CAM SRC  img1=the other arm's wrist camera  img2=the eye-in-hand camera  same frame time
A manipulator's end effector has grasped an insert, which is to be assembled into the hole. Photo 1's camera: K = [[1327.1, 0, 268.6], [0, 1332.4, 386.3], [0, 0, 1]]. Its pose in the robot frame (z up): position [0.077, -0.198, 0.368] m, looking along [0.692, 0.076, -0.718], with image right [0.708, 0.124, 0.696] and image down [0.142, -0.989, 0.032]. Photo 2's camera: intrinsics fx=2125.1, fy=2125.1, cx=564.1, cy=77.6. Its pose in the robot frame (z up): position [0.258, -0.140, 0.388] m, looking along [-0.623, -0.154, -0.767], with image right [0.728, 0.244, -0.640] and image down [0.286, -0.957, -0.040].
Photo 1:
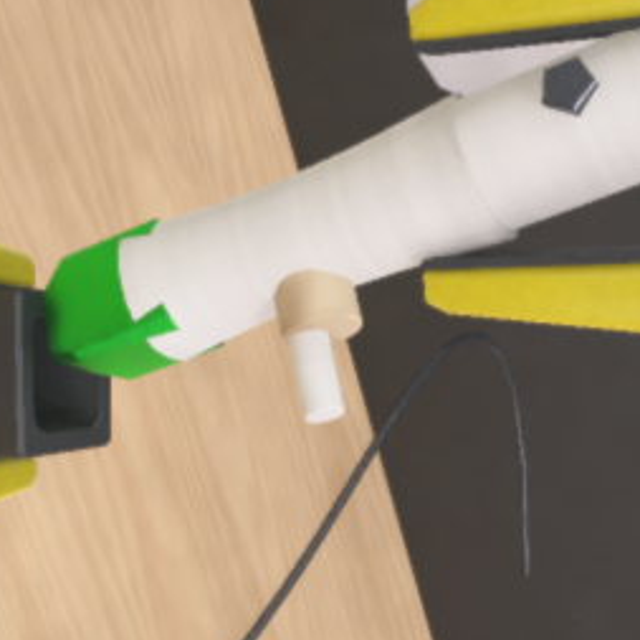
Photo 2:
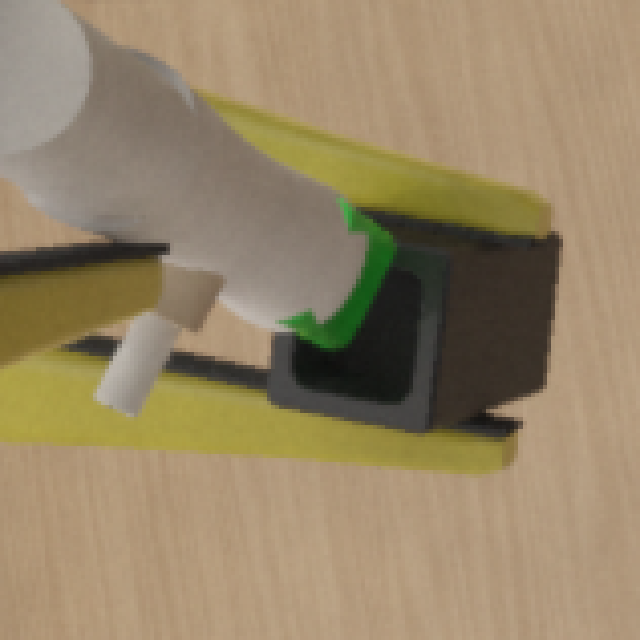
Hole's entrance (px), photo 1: (68, 371)

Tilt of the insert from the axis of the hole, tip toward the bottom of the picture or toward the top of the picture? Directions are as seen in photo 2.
Down
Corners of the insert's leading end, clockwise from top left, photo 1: (40, 286), (85, 305), (95, 374), (50, 357)
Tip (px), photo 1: (68, 331)
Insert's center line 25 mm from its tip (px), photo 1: (314, 233)
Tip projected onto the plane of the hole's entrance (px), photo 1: (57, 331)
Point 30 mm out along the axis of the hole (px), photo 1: (375, 372)

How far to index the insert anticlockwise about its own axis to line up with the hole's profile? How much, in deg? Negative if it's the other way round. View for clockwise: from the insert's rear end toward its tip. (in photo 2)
14

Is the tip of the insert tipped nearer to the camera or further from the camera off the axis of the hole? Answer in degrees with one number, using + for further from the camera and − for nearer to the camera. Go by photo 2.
8

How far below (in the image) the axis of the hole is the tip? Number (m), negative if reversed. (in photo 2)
-0.004

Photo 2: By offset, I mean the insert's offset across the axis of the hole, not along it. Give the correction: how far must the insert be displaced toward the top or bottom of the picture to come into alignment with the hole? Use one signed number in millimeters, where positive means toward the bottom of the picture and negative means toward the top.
+4 mm
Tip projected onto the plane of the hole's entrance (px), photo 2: (340, 280)
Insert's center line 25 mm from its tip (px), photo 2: (204, 200)
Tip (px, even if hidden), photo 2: (333, 281)
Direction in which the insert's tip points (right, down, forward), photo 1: [-0.87, 0.30, 0.39]
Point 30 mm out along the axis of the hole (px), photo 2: (158, 375)
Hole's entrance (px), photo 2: (355, 329)

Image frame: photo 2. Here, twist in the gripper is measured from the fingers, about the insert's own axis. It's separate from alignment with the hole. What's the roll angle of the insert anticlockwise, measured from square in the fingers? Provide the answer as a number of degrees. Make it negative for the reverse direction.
-23

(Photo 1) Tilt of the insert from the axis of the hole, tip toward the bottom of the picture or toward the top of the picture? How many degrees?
18 degrees down
